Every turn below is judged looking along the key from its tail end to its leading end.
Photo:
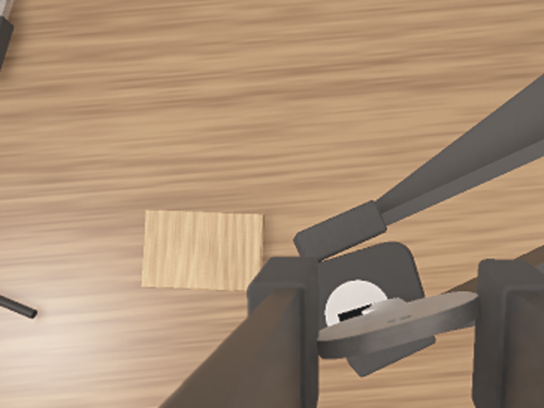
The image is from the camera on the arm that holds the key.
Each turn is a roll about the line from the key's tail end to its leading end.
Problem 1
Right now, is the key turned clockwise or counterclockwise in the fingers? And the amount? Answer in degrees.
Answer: 16.1 degrees counterclockwise
